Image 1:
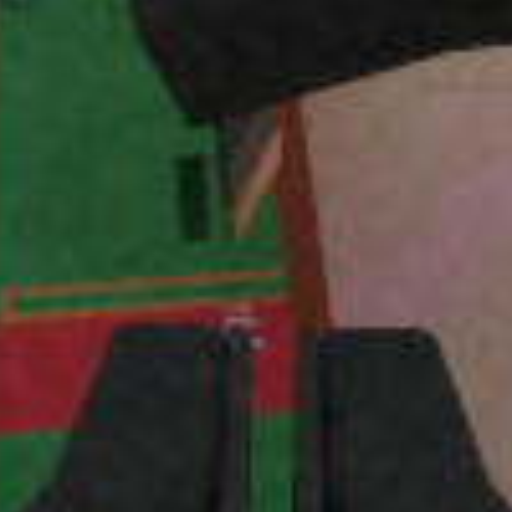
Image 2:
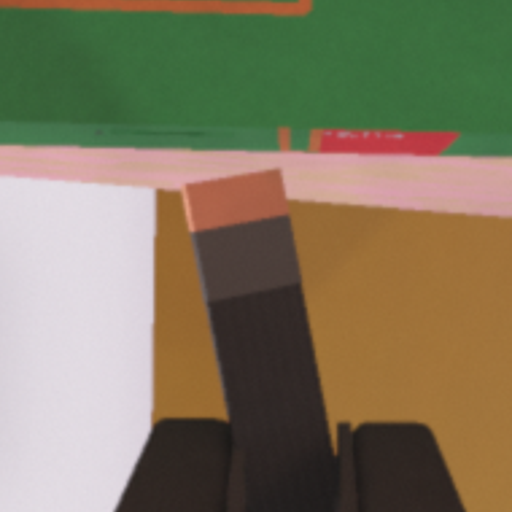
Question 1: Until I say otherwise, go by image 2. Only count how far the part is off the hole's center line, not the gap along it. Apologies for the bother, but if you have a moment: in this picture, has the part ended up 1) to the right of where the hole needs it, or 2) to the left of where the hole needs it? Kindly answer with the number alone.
1
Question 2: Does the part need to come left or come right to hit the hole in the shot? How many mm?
Left, 5.2 mm
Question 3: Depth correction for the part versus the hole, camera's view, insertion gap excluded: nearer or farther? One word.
farther
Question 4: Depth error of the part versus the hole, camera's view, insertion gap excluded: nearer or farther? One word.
nearer
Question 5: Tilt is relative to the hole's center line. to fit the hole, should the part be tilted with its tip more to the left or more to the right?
right
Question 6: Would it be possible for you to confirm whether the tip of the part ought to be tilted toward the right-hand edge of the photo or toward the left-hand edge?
It ought to be tilted toward the right-hand edge.
